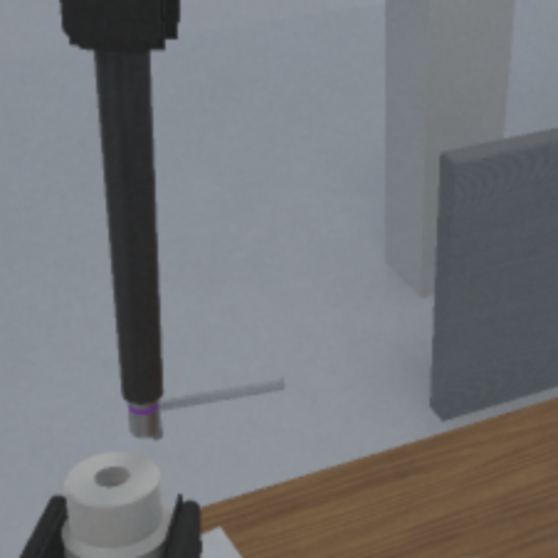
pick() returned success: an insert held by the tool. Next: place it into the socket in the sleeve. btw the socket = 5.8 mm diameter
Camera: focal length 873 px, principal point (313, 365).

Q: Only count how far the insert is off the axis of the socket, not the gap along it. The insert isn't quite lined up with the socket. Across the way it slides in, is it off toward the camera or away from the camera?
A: away

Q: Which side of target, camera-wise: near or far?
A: Far.

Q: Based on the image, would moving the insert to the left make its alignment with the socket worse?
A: No

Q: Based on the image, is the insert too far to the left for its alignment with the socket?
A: No

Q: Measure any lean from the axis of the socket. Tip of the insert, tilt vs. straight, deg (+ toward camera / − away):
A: -2°

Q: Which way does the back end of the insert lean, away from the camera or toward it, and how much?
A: Toward the camera, 2 degrees.
